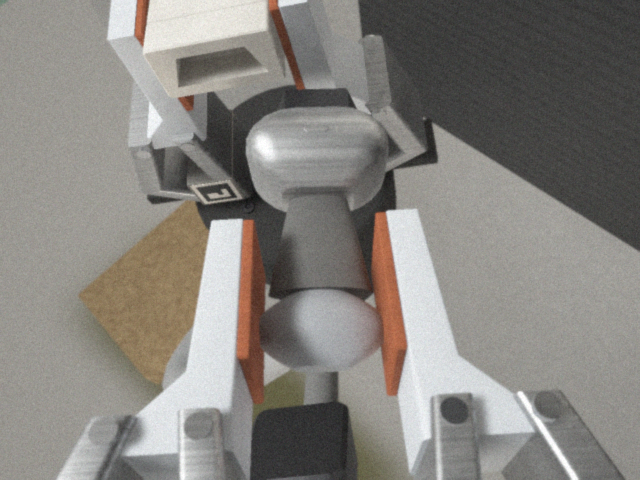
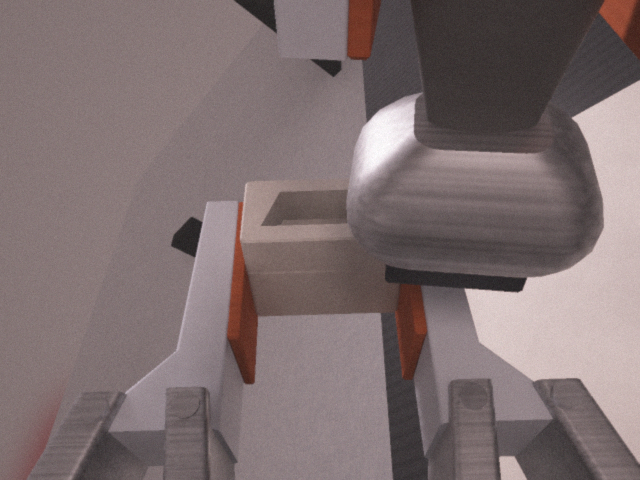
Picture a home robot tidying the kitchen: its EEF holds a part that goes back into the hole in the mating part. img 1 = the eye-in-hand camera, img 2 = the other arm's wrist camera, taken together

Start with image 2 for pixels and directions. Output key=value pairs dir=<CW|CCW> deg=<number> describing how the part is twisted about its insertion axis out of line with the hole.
dir=CW deg=9
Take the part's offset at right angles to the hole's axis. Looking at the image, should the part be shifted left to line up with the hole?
Yes
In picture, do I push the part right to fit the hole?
No
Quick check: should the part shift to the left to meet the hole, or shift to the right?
It should shift to the left.
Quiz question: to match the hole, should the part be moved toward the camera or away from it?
Away from it
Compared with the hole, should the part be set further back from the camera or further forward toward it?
Further back
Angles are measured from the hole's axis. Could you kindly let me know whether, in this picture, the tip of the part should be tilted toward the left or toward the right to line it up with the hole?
The tip should be tilted toward the left.
